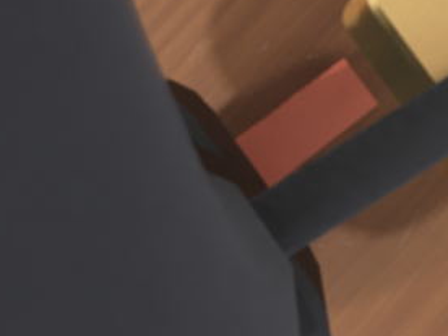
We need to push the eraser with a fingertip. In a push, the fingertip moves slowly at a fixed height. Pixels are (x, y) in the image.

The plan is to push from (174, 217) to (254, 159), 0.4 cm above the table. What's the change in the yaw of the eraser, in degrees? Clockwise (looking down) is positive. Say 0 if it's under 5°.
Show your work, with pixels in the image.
In the image, it goes mostly right.
The center of mass is at (304, 123).
The push's line passes through the center of mass.
Pushing right, through the center of mass, slides it with almost no turn.
Answer: 0
